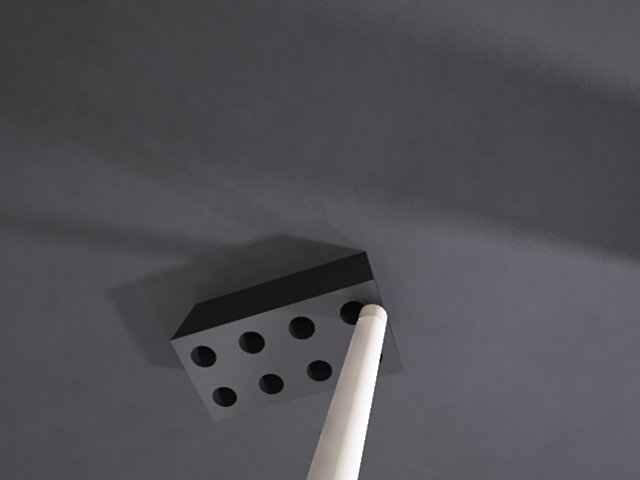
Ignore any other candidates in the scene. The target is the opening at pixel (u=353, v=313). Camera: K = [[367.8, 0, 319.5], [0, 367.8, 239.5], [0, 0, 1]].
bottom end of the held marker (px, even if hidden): (373, 315)
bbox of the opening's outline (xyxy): [339, 300, 367, 324]
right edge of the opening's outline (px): (367, 310)
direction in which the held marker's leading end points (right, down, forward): [0.26, -0.32, 0.91]
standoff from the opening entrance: 2.7 mm
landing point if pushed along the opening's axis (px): (372, 312)
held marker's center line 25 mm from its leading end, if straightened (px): (380, 345)
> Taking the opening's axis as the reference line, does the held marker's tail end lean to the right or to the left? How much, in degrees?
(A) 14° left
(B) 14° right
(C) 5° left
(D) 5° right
A
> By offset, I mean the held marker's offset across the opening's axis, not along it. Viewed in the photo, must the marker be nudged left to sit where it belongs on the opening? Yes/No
Yes
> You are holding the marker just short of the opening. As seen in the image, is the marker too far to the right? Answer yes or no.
Yes
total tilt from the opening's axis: 14°
